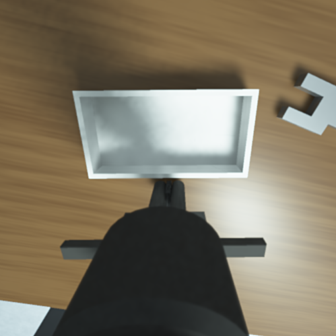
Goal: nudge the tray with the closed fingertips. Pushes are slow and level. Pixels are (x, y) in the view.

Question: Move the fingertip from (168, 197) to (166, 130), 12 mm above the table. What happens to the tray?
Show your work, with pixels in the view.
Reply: In the view, it goes mostly up.
The center of mass is at (167, 133).
The push's line passes through the center of mass.
Pushing up, through the center of mass, slides it with almost no turn.
Answer: It slides along with almost no turn.
